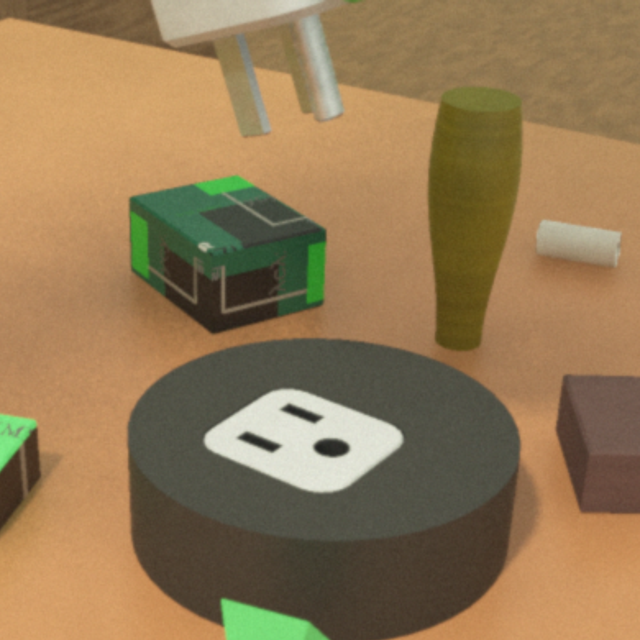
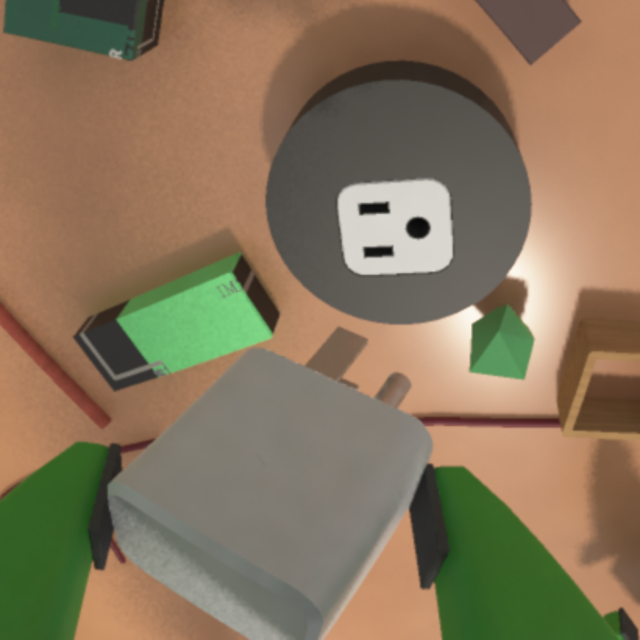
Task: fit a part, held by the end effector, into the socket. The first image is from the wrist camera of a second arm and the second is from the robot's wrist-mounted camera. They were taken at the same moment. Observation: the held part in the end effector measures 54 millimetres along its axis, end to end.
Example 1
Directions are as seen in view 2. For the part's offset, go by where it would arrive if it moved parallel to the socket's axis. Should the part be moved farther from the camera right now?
No

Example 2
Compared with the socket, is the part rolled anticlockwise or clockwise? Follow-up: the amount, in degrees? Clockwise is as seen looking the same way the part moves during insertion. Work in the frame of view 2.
14 deg clockwise

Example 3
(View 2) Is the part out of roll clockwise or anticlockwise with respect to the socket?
Clockwise

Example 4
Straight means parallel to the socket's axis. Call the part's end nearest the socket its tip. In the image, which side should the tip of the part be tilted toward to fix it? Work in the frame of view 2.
Left

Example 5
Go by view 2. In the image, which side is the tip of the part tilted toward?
Right

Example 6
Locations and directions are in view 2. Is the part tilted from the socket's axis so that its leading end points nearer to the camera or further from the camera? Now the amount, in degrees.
5 deg nearer

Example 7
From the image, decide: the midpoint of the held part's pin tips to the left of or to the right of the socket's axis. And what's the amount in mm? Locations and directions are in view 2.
1.1 mm left

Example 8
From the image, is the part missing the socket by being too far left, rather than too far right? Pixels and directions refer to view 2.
Yes

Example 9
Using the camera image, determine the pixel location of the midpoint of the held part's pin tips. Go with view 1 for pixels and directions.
(307, 121)

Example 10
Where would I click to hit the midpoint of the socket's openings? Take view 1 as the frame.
(304, 436)

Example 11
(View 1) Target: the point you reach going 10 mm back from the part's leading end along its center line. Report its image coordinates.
(289, 57)

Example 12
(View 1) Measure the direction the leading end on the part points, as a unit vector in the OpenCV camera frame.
[0.27, 0.91, 0.32]

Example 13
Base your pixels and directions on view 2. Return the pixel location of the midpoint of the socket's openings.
(395, 229)

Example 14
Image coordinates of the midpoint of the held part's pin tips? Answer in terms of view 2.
(373, 368)

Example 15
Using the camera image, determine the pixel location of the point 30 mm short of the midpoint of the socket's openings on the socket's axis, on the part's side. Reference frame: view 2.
(389, 290)

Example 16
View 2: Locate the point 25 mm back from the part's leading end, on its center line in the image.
(306, 457)

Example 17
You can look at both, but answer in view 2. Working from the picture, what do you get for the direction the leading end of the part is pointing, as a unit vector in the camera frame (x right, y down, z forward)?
[0.59, -0.42, 0.69]

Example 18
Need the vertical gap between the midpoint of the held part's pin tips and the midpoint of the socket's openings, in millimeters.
57.1

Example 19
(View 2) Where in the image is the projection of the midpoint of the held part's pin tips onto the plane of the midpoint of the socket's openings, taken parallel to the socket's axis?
(391, 231)

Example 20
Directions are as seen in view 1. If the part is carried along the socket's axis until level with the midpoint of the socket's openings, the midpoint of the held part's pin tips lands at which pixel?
(296, 435)
